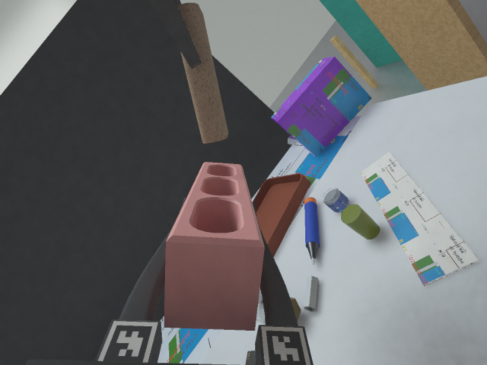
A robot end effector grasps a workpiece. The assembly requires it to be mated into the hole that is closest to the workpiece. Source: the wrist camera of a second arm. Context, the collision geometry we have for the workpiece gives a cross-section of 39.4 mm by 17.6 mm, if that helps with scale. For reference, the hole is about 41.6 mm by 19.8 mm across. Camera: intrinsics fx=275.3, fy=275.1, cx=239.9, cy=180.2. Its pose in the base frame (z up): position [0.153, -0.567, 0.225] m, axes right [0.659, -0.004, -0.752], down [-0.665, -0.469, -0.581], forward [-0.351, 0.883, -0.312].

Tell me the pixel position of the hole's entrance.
[221, 169]
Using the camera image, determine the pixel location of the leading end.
[216, 137]
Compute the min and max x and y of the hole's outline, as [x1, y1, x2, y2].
[207, 164, 235, 176]
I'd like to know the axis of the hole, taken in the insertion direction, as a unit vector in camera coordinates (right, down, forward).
[-0.08, 0.97, 0.23]
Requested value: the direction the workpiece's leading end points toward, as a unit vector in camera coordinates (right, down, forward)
[0.20, 0.93, 0.30]
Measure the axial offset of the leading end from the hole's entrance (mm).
23.7 mm
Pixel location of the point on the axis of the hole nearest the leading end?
[224, 138]
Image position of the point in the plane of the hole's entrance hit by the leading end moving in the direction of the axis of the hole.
[214, 168]
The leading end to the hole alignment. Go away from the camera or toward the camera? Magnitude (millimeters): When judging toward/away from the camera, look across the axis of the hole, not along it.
Hard to tell from this view: somewhere between 15.0 mm toward and 1.0 mm away. I'd look again from closer, or from another side.
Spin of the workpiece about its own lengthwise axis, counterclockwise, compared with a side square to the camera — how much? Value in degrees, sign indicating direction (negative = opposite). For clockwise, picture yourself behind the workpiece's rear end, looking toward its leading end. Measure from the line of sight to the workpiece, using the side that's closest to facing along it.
-7
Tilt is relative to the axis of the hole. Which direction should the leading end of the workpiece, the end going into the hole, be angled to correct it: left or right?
left
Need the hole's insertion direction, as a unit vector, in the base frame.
[-0.78, -0.25, -0.57]
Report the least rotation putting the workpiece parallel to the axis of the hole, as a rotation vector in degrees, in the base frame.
[-5, 16, 1]
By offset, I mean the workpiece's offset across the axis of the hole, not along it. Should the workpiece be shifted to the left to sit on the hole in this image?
No
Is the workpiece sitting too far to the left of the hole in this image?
Yes
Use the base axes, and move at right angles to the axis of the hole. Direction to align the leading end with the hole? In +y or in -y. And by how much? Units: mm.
Unclear from this view: probably between 6.0 mm -y and 11.0 mm +y. A closer look or another angle would help.
